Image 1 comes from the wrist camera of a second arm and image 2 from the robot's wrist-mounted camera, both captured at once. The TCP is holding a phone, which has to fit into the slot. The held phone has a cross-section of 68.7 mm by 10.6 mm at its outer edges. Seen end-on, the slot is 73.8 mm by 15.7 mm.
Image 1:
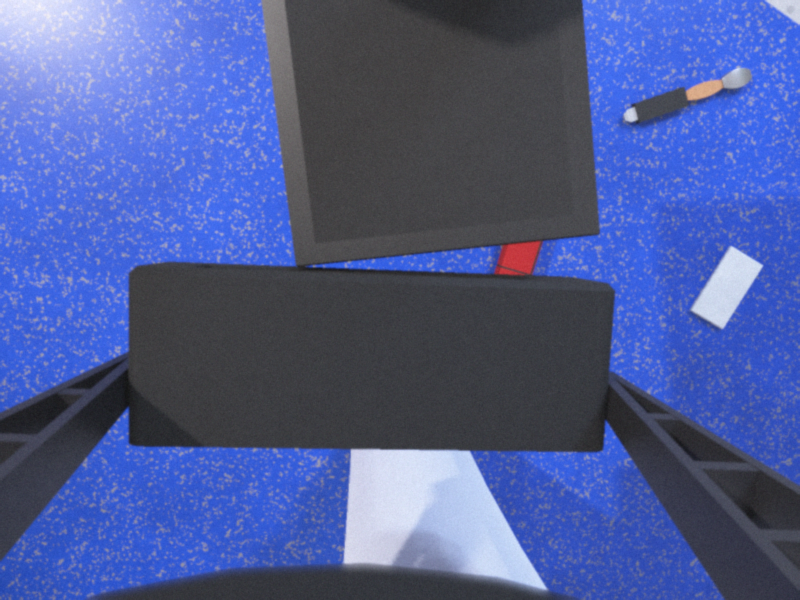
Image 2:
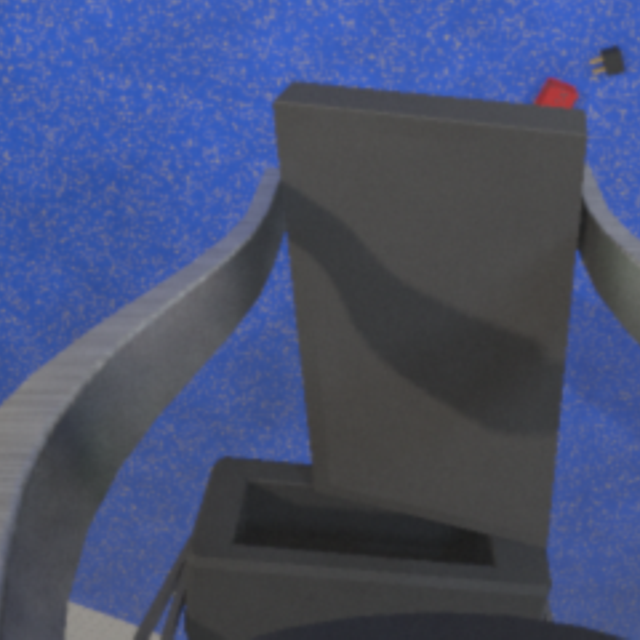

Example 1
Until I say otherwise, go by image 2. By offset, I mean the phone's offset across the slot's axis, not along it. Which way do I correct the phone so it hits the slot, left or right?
left
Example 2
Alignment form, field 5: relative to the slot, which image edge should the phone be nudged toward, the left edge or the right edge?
Left edge
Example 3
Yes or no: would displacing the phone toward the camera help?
Yes
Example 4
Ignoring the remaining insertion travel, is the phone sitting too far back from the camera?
Yes.
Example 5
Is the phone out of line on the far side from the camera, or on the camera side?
On the far side from the camera, 7.2 mm.
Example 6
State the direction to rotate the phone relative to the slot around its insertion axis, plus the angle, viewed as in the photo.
counterclockwise, 12°
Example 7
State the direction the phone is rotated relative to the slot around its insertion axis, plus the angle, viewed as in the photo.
clockwise, 12°
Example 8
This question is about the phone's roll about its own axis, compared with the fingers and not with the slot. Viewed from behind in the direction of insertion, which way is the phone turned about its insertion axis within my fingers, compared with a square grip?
Clockwise
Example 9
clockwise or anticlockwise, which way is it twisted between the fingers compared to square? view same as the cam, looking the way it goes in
clockwise
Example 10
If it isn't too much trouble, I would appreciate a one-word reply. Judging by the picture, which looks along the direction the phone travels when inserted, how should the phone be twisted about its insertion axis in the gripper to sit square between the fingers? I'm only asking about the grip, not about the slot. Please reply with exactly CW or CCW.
CCW
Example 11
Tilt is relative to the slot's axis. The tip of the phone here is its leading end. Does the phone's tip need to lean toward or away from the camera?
It needs to lean toward the camera.
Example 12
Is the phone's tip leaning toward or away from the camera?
It's leaning away from the camera.
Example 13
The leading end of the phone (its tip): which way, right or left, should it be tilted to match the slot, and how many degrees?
Left, 9°
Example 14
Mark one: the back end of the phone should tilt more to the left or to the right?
right
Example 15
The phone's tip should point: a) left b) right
a
